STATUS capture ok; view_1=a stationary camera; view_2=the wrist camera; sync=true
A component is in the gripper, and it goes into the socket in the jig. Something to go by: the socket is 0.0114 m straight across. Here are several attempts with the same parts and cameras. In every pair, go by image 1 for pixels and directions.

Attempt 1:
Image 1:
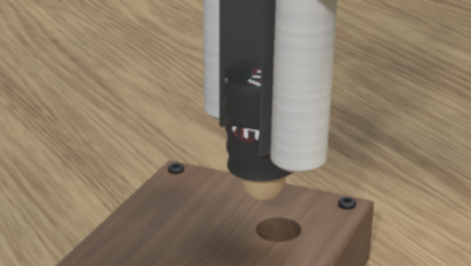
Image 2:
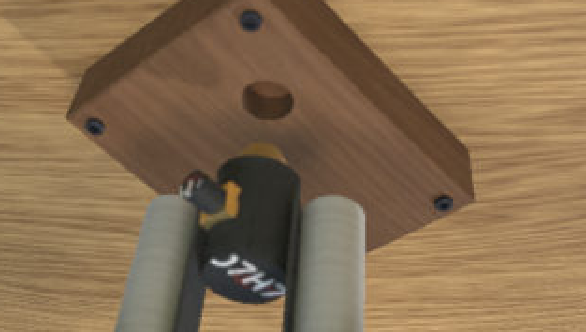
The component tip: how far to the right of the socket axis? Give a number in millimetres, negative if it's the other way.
-3.7
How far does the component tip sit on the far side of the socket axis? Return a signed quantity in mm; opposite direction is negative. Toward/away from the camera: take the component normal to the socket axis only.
-2.1
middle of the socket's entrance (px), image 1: (278, 229)
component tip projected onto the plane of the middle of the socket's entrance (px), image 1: (263, 234)

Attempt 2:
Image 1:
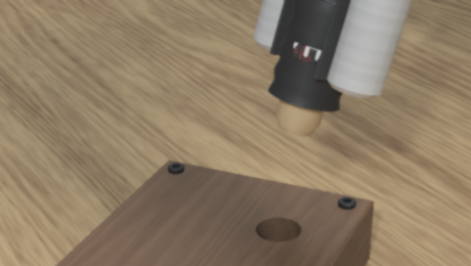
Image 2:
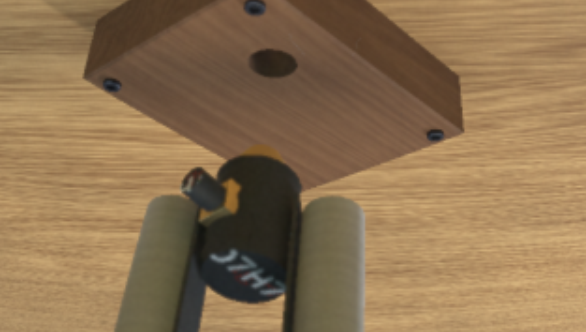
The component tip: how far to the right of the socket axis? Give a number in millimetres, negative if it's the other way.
+3.3
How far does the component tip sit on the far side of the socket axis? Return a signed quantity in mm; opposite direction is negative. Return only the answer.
+2.0
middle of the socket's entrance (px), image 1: (278, 229)
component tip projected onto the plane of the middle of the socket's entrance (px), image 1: (292, 225)

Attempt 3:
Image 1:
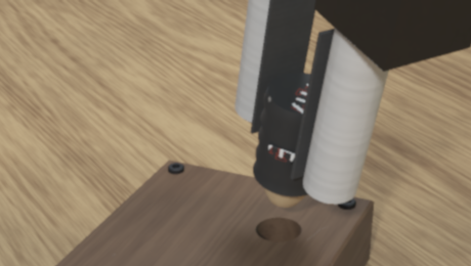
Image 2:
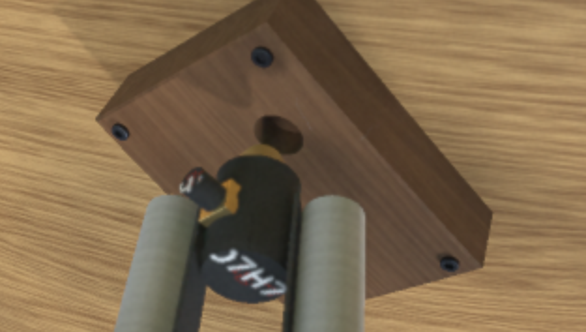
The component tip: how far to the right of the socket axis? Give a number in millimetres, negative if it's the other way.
+1.1
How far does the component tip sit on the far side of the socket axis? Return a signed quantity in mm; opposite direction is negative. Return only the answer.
+0.9
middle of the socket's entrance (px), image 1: (278, 229)
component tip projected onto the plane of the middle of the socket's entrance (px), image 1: (283, 227)

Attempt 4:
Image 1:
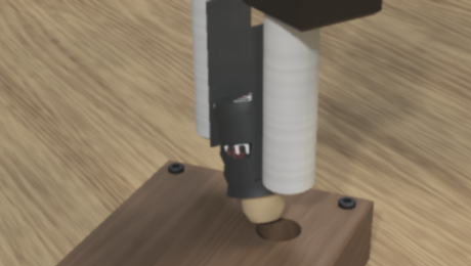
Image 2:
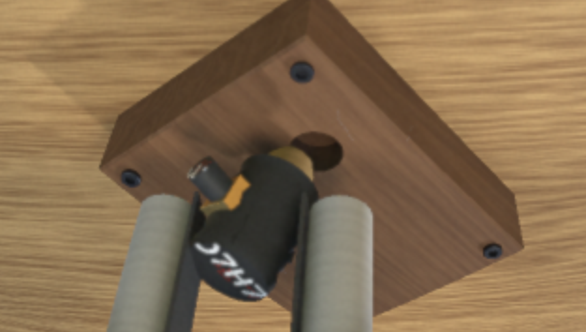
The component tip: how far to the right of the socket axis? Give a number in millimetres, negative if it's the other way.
-3.2
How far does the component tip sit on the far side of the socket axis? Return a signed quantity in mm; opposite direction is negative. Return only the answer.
+3.1
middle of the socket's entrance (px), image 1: (278, 229)
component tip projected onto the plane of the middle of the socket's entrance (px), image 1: (265, 222)

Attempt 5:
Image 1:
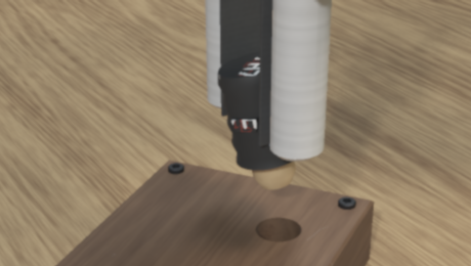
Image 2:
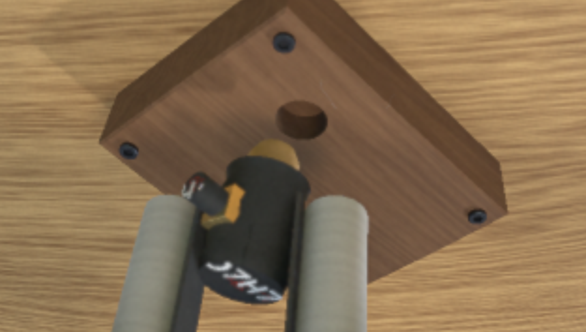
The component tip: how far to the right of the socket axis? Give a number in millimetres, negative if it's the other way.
-0.7
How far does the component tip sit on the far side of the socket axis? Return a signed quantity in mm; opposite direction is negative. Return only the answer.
+4.3
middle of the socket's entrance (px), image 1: (278, 229)
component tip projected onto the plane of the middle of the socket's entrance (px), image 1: (276, 220)
